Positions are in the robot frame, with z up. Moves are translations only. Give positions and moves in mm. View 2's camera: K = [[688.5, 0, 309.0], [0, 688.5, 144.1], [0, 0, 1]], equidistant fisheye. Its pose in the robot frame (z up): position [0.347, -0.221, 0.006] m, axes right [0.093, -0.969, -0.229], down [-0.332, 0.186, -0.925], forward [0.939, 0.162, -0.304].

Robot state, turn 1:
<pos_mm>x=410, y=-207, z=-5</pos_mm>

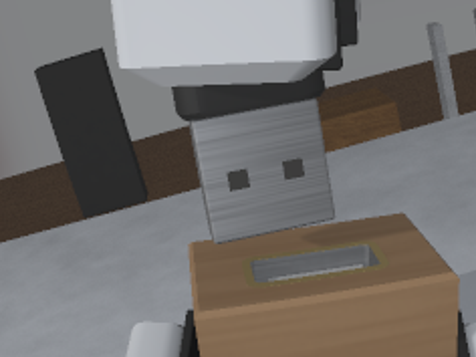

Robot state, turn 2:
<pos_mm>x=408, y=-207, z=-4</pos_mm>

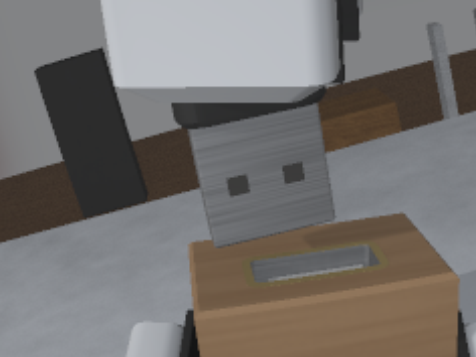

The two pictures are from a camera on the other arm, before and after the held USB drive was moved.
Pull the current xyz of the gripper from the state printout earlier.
x=408, y=-207, z=-4

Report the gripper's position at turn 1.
x=410, y=-207, z=-5
